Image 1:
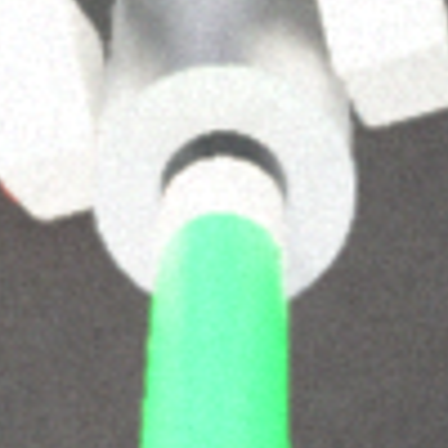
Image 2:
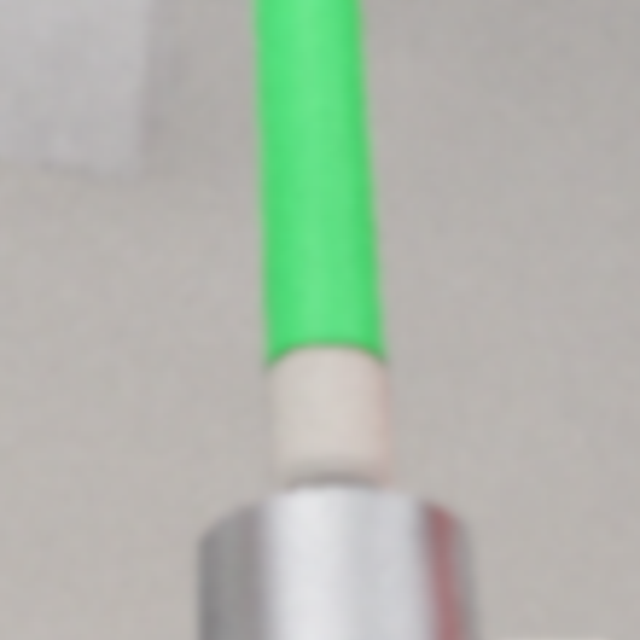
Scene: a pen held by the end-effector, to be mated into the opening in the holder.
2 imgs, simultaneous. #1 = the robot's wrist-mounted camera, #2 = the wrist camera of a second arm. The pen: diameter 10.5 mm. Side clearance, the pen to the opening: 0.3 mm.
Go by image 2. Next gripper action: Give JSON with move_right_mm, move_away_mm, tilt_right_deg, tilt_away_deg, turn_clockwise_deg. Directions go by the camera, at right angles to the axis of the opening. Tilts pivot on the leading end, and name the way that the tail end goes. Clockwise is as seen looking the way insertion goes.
{"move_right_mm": 0.0, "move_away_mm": 0.0, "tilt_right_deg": 0, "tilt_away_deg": 0, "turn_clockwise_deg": 0}
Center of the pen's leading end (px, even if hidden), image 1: (223, 214)
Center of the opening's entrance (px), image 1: (223, 192)
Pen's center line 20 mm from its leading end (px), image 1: (219, 315)
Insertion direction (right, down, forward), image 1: [0.02, -0.58, 0.82]
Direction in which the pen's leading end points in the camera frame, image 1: [0.02, -0.58, 0.82]
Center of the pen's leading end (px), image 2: (332, 493)
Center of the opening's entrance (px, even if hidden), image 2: (335, 547)
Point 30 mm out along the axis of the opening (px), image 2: (319, 231)
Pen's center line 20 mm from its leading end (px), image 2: (321, 282)
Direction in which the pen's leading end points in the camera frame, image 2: [0.01, 0.81, -0.59]
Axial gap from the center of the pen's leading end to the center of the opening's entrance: 4.7 mm
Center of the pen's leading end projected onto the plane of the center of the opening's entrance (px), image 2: (335, 547)
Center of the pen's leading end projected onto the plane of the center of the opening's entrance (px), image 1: (223, 192)
